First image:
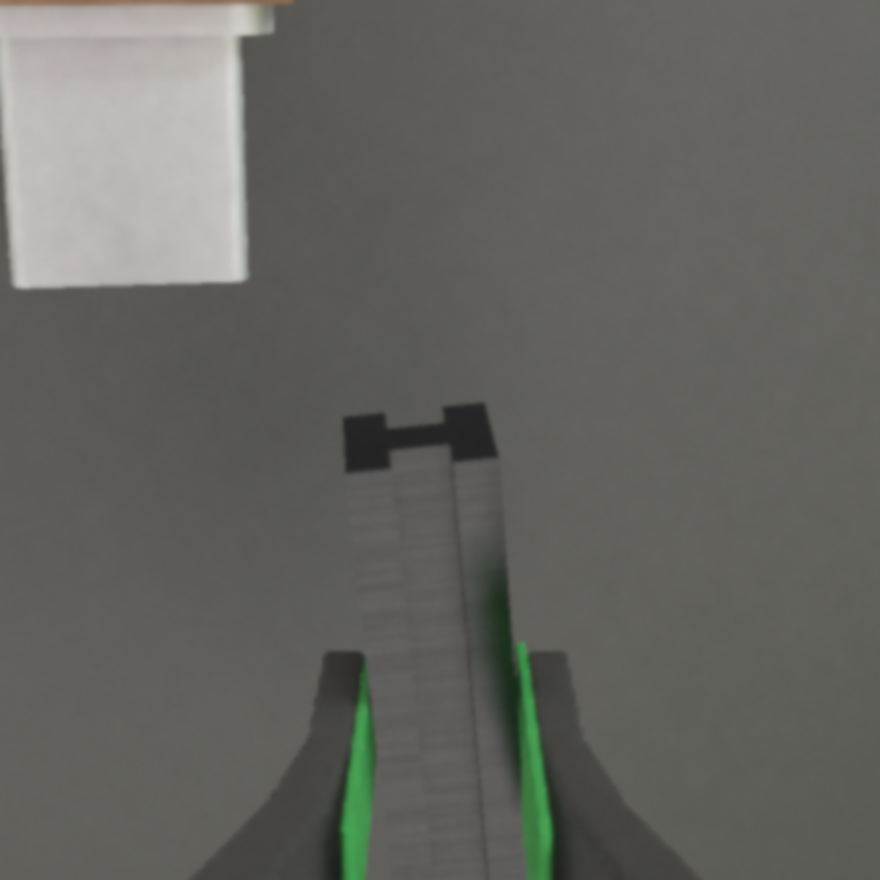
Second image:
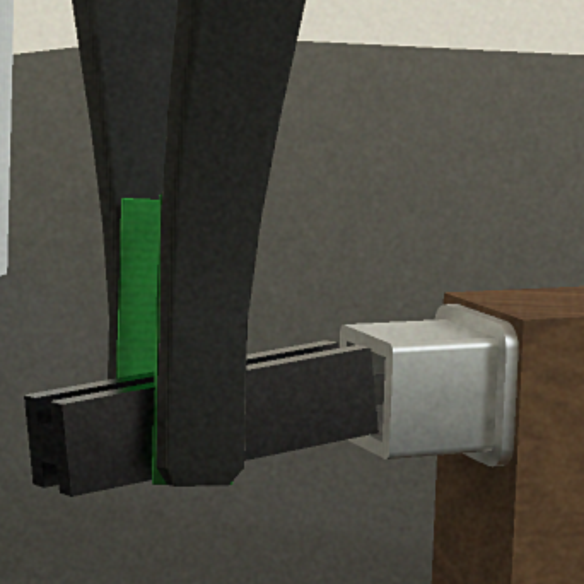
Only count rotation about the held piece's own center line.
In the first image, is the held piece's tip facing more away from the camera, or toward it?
toward
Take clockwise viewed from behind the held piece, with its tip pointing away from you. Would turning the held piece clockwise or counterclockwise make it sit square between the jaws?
counterclockwise
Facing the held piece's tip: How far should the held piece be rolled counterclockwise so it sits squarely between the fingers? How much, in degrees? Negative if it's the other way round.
-4
